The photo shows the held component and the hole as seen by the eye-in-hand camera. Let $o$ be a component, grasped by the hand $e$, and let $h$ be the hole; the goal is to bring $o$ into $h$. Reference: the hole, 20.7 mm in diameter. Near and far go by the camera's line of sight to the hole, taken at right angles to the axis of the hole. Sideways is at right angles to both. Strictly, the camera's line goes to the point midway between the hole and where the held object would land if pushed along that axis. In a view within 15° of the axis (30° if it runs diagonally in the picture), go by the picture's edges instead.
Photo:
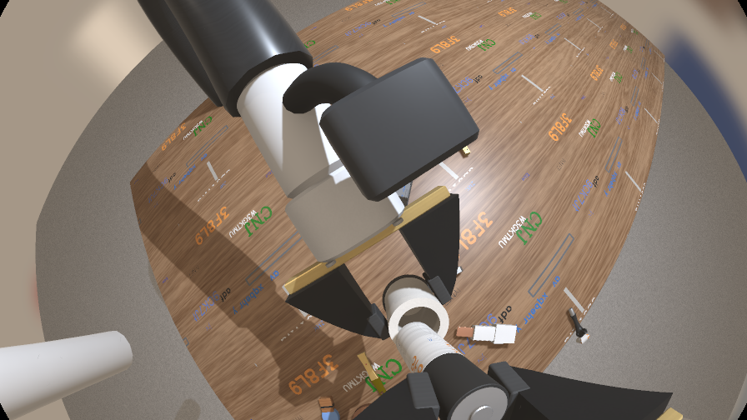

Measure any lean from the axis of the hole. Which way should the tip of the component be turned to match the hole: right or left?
Right
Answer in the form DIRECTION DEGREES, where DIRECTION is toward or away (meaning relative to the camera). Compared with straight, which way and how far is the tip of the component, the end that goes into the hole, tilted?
away 5
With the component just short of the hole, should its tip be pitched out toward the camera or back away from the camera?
Out toward the camera
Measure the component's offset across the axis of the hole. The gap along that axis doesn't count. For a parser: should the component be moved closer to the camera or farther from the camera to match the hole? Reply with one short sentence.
It should be moved closer to the camera.
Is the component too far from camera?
Yes
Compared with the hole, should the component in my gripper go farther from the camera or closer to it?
It should go closer to the camera.
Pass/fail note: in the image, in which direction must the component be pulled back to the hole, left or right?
Right
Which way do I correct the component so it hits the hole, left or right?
right
